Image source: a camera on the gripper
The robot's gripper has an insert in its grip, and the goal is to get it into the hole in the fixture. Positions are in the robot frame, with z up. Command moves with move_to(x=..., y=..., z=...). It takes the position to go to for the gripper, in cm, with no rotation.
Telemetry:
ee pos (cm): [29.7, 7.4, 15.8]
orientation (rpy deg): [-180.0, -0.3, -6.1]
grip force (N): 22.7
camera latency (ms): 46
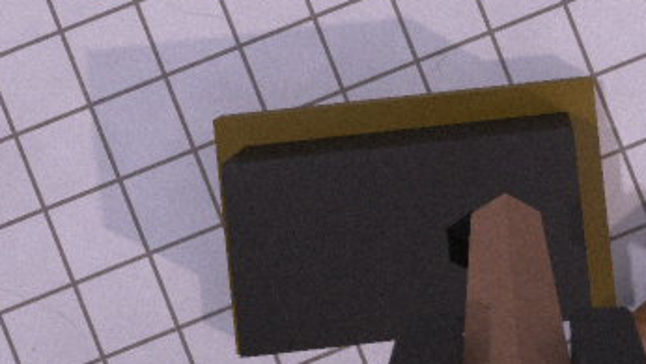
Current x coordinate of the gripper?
29.7
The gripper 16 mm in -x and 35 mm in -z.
move_to(x=28.1, y=7.4, z=12.3)
